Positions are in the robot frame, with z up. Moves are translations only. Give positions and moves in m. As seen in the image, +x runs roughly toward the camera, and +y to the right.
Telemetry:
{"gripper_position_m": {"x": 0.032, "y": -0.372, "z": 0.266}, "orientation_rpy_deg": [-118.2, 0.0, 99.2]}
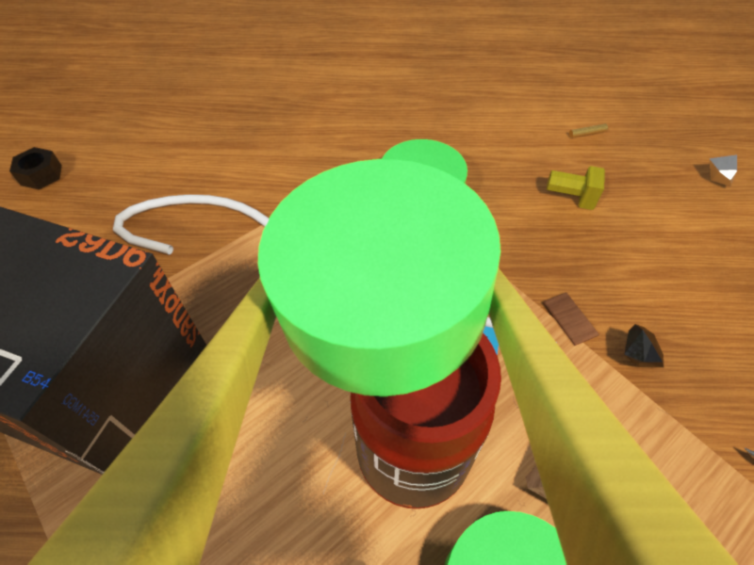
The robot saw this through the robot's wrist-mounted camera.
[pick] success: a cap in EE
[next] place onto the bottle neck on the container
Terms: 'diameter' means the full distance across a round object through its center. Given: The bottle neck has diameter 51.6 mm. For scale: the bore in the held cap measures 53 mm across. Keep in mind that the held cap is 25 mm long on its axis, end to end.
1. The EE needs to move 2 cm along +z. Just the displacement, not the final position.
{"x": 0.000, "y": 0.000, "z": 0.020}
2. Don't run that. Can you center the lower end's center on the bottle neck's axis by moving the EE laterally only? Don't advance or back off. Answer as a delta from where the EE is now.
{"x": -0.004, "y": 0.015, "z": 0.000}
